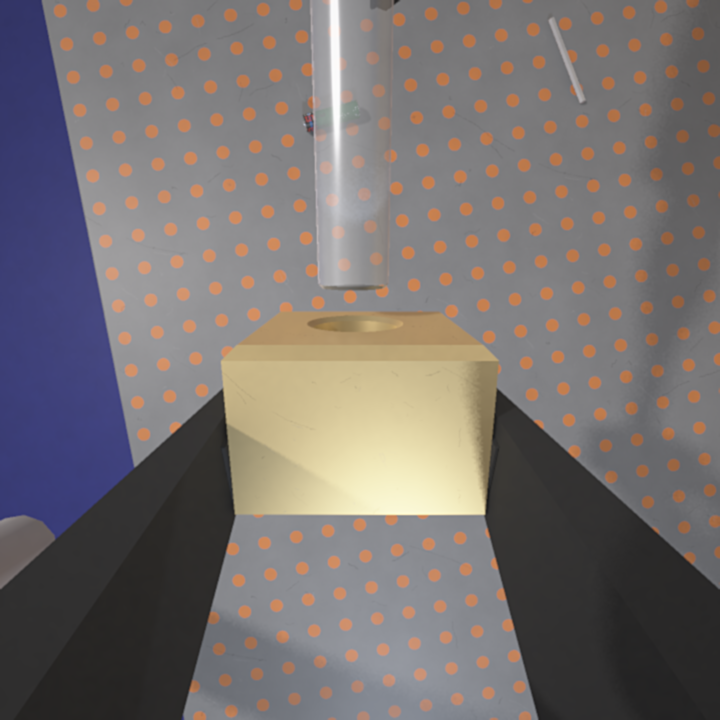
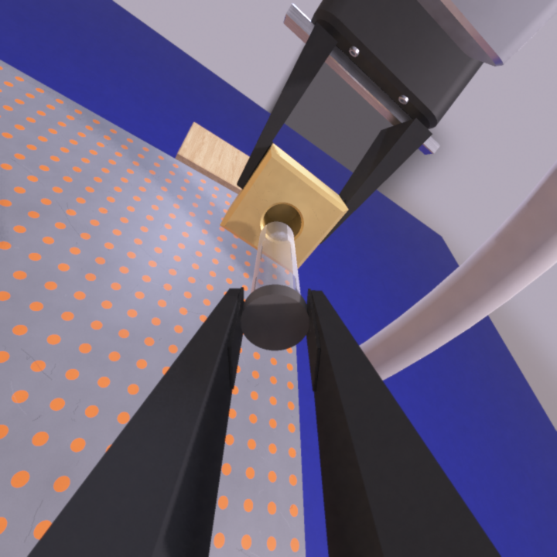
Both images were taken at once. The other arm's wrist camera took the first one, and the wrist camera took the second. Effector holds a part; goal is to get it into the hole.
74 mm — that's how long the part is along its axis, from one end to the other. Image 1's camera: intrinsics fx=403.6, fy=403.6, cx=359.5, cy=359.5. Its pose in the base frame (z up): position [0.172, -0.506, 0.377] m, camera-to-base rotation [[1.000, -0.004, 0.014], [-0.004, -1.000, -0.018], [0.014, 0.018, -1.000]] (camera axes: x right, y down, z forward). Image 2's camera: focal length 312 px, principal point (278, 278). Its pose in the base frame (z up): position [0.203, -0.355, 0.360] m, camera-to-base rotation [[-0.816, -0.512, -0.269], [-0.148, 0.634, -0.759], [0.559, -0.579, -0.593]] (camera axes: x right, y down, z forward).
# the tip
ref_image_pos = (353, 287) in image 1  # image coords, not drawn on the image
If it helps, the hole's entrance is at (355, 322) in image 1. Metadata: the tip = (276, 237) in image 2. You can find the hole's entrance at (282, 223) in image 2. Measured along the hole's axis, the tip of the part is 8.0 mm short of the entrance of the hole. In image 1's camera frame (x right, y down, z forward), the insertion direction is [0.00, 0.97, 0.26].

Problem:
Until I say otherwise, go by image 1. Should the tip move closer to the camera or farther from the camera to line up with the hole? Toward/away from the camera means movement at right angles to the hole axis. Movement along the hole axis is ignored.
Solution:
Closer

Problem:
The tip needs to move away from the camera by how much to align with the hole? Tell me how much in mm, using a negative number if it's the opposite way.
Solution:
-5.3

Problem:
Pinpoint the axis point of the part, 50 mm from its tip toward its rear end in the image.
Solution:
(352, 52)

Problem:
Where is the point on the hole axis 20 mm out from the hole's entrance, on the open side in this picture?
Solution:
(354, 235)

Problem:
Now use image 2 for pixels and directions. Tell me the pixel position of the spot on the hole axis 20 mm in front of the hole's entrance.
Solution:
(282, 237)

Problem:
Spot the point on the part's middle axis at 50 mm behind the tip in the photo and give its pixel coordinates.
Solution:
(275, 285)

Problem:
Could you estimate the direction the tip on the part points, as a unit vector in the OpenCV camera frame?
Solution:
[0.00, -0.47, 0.88]

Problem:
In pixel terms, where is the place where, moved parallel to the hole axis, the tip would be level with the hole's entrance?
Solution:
(276, 232)

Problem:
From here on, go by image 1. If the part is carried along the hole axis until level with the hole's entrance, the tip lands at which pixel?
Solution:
(353, 319)

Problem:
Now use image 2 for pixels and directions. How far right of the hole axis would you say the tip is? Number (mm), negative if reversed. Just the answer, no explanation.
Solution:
-2.7

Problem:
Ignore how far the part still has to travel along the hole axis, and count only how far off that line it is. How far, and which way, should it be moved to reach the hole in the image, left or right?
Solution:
2.7 mm right
